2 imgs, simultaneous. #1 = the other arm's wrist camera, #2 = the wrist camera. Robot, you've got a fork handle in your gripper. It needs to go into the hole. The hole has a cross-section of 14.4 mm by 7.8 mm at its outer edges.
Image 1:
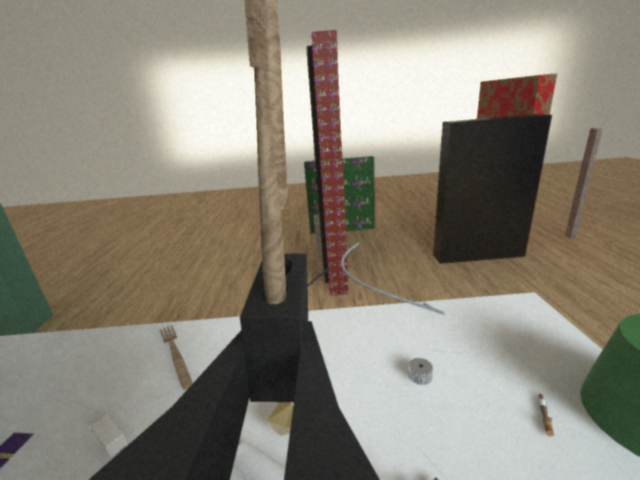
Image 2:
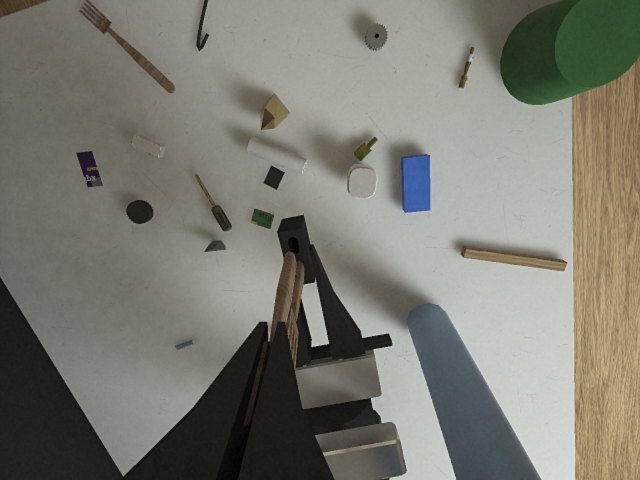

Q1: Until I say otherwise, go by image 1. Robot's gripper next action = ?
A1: It's lined up and straight, so guide it straight in.
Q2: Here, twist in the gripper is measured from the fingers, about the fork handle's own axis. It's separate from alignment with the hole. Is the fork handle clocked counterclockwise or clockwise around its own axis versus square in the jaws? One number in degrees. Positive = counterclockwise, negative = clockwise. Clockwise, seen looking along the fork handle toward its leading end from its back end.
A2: +11
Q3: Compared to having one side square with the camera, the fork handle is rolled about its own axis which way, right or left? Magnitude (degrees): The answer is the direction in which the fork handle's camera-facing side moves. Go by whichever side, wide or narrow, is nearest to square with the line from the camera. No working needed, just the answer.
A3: 8 degrees left
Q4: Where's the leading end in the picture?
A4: (279, 207)
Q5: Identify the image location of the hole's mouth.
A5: (282, 266)
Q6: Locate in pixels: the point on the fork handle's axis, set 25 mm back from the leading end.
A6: (275, 141)
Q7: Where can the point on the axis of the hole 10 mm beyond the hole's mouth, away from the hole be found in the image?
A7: (281, 245)
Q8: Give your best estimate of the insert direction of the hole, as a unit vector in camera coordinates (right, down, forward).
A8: [0.01, 0.92, 0.40]
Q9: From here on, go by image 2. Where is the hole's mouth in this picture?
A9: (293, 245)
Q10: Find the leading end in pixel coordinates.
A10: (291, 258)
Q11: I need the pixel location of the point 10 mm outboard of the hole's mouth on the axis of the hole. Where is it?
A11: (292, 250)
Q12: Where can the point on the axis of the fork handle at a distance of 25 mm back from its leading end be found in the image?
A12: (288, 272)
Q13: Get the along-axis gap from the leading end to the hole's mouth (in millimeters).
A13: 27
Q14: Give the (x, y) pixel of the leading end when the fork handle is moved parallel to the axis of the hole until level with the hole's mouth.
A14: (293, 245)
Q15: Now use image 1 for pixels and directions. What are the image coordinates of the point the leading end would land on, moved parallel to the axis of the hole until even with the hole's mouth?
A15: (282, 266)
